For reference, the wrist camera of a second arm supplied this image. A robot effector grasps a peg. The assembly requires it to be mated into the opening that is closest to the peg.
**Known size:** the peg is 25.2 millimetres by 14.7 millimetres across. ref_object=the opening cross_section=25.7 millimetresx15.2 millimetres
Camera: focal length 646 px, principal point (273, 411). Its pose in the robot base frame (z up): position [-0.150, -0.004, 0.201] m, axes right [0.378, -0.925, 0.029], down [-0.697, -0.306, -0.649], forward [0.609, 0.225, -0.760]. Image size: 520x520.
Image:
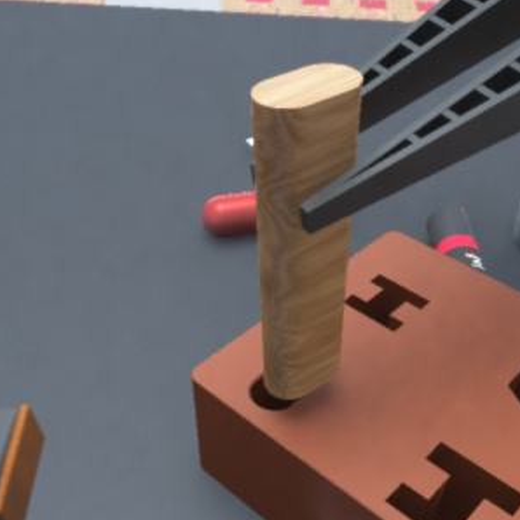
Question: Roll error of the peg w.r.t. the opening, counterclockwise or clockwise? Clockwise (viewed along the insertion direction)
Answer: Clockwise
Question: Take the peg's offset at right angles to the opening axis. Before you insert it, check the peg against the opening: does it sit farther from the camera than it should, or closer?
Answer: Closer
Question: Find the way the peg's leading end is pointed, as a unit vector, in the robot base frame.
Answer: [0.01, -0.05, -1.00]
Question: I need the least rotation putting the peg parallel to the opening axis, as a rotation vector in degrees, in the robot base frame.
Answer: [3, 1, 0]
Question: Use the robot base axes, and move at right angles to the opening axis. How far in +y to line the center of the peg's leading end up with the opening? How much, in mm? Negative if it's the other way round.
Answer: 7
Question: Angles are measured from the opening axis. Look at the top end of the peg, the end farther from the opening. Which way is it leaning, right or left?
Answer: Left
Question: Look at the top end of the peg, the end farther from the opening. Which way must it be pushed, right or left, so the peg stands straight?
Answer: Right
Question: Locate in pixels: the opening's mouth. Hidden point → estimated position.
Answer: (284, 382)
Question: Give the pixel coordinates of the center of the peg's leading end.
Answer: (302, 373)
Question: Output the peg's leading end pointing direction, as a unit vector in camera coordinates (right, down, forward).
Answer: [0.02, 0.66, 0.75]
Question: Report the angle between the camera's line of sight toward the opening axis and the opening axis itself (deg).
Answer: 43 degrees
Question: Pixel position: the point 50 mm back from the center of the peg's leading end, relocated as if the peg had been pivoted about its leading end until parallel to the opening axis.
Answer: (315, 231)
